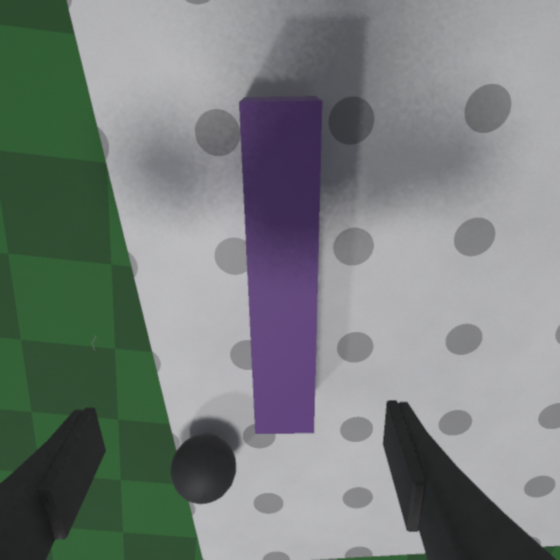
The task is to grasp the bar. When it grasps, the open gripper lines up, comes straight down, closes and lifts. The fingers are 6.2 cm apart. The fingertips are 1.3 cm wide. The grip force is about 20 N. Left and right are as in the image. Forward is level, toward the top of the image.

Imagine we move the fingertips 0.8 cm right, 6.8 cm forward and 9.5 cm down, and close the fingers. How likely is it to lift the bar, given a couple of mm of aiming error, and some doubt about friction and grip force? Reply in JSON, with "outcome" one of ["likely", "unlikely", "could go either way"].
{"outcome": "could go either way"}
